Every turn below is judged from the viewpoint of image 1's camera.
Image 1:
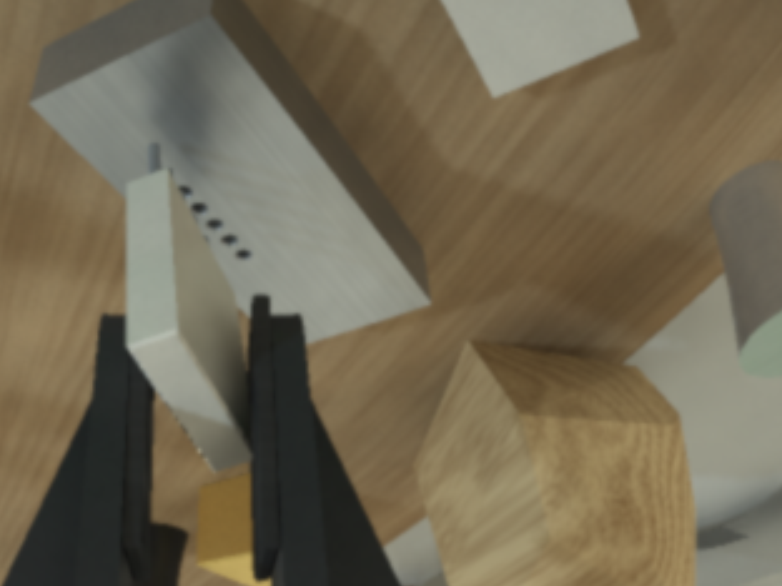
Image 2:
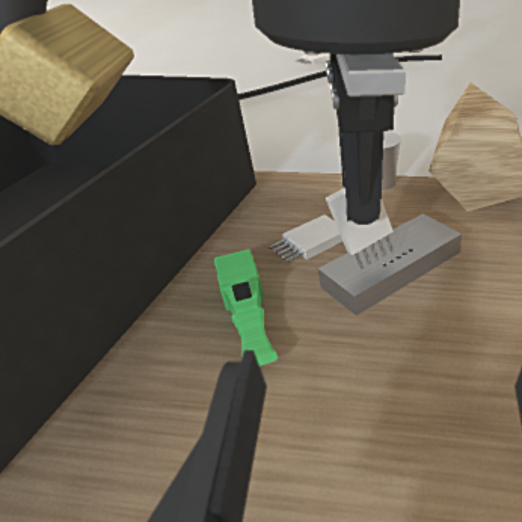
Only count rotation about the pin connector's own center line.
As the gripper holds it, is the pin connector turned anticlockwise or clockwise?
anticlockwise
